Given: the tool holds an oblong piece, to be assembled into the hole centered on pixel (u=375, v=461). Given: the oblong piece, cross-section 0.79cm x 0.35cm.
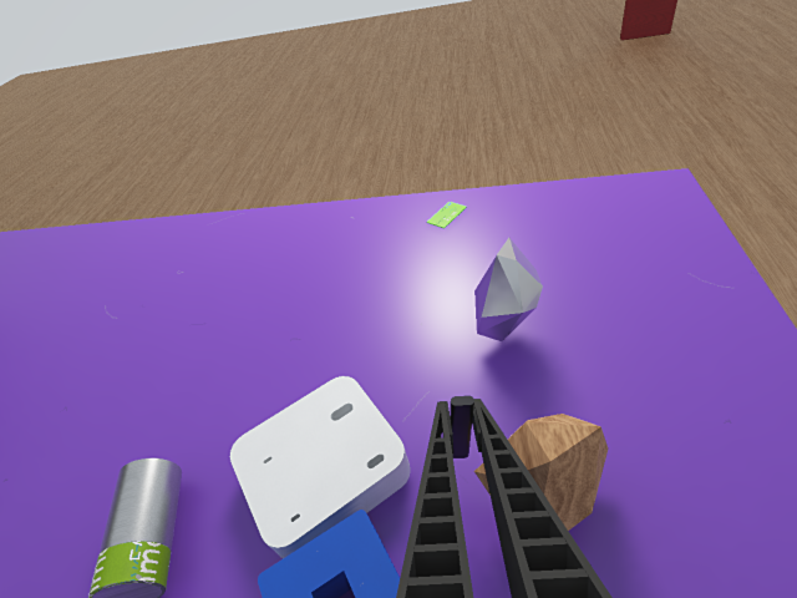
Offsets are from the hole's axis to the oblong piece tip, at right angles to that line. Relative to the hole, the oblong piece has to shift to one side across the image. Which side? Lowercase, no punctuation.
left
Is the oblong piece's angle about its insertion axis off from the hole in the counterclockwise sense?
No.
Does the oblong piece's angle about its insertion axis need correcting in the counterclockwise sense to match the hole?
Yes.
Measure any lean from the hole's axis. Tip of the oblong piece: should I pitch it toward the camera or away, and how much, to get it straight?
Toward, 2°
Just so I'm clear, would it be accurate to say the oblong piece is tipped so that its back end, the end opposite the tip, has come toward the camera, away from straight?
Yes
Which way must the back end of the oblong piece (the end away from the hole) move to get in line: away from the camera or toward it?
Away from the camera
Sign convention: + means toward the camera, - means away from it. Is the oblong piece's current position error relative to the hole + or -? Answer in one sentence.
The error is +.
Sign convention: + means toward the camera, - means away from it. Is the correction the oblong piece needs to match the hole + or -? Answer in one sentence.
The correction is -.
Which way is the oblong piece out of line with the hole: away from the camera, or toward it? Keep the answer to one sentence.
It is out of line toward the camera.
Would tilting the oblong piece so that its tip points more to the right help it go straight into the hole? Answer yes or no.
yes
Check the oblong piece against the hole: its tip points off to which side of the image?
Left
